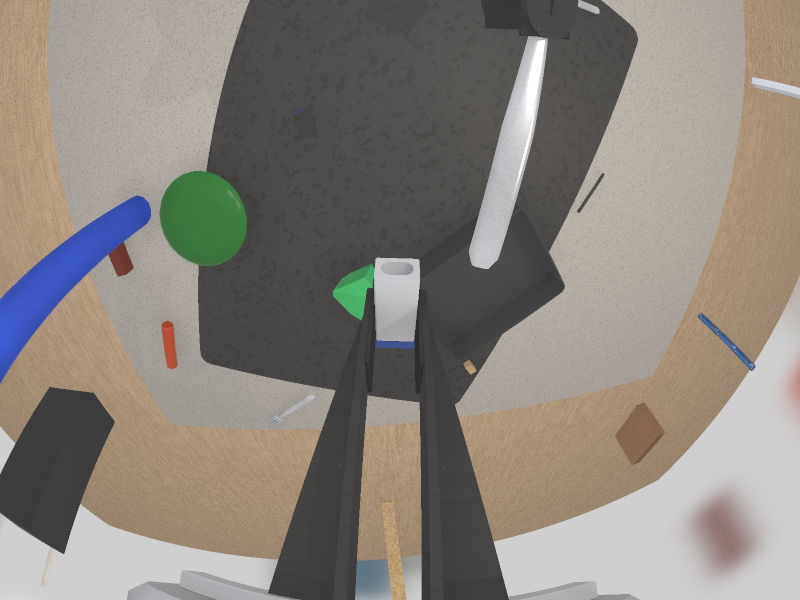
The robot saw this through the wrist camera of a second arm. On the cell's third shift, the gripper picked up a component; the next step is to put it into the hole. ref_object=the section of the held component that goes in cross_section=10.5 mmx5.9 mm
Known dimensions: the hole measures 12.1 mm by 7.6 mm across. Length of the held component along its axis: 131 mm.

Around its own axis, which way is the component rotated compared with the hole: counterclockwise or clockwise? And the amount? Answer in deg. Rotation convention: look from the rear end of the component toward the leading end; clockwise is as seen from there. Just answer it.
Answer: 0°

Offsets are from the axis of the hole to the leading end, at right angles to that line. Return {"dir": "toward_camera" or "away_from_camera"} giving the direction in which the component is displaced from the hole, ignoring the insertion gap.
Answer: {"dir": "toward_camera"}

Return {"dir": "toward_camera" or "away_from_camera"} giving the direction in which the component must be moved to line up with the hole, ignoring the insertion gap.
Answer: {"dir": "away_from_camera"}

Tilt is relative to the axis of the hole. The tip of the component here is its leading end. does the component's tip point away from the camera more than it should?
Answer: no

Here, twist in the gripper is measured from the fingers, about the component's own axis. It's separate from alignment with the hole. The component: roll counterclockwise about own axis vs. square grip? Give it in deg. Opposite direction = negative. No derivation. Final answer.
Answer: -26

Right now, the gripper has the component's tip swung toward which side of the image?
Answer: Left

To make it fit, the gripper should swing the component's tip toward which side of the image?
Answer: Right

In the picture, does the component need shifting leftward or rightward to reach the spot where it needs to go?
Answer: It needs shifting leftward.
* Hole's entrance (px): (397, 268)
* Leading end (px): (480, 266)
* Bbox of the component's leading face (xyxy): [471, 263, 488, 269]
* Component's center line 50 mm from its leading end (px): (520, 120)

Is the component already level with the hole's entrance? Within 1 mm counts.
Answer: No
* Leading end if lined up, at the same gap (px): (397, 246)
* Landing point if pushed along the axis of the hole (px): (474, 287)
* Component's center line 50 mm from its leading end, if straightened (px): (510, 119)
